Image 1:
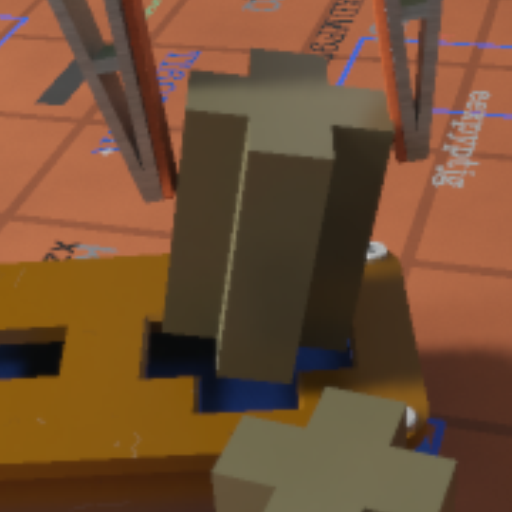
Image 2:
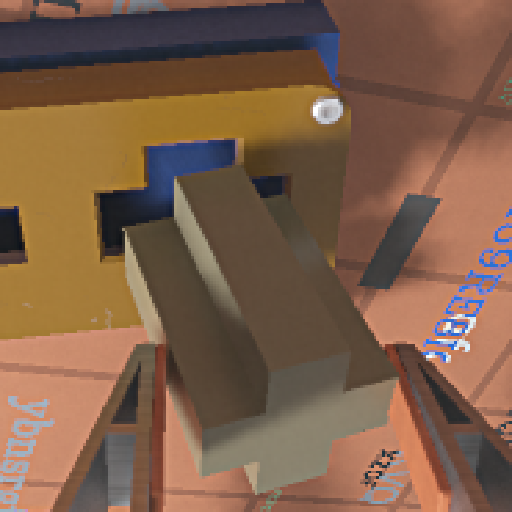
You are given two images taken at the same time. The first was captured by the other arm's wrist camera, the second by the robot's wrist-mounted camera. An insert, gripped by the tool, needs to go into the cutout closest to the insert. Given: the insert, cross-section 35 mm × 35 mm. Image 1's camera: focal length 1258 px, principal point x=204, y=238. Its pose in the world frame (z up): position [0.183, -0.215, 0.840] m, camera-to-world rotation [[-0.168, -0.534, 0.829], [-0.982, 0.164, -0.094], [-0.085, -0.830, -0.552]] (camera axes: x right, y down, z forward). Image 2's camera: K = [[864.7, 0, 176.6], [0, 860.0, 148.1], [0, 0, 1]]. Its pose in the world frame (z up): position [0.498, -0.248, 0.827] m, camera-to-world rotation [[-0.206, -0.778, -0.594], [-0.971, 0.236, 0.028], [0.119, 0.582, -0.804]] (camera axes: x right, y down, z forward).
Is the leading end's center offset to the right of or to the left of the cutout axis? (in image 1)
Right
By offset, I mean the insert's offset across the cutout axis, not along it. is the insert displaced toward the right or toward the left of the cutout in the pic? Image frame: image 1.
toward the right
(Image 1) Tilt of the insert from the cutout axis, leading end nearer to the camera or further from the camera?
Further
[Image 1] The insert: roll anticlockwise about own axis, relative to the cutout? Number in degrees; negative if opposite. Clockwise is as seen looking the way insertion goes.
-1
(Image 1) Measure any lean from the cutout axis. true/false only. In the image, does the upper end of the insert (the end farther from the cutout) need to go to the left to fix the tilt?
true
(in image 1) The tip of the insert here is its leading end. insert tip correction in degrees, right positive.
11
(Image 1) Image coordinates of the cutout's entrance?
x=247, y=340
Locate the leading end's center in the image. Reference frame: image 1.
x=254, y=318
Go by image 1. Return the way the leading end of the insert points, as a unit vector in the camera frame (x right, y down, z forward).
[-0.10, 0.80, 0.59]
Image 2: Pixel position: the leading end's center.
x=205, y=234
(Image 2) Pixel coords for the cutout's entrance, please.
x=194, y=219
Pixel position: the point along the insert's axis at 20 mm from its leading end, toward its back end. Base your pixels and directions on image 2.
x=239, y=303
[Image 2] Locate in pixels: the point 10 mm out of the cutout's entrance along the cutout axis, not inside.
x=200, y=251
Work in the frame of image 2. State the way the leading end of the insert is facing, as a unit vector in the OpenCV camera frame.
[-0.30, -0.59, 0.75]
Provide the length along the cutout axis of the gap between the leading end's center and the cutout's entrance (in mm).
5
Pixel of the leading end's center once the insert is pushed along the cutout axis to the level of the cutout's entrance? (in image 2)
x=202, y=218
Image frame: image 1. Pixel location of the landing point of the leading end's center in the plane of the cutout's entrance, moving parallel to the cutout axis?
x=256, y=339
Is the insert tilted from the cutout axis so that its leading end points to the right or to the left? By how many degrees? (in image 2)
10° left
